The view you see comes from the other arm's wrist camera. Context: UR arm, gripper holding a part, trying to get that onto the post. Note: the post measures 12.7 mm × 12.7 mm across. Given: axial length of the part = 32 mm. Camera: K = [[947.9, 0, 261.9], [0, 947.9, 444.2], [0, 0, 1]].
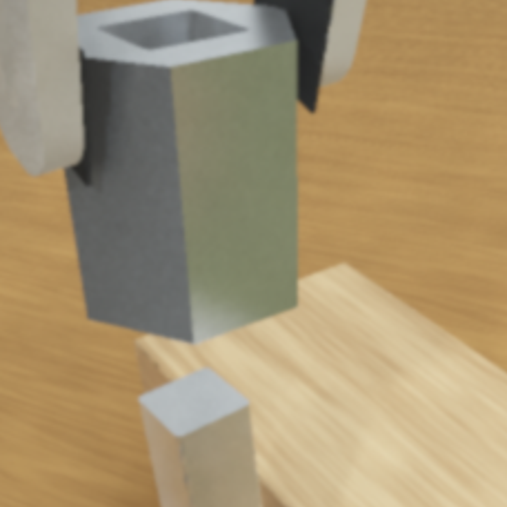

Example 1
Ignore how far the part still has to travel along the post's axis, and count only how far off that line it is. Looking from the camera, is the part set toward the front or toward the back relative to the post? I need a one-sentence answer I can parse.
It is set toward the front.
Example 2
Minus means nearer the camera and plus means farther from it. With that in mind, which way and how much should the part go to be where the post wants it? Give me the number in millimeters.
+4 mm
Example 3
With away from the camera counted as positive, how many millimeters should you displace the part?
4 mm
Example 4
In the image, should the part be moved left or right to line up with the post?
Left
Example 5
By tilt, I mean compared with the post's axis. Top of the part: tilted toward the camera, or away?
Away
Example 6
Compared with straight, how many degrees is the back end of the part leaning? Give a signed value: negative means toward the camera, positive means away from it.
+2°
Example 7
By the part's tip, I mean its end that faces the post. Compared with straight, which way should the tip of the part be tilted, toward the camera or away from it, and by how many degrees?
Away from the camera, 2°
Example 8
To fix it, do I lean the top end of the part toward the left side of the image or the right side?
Left side
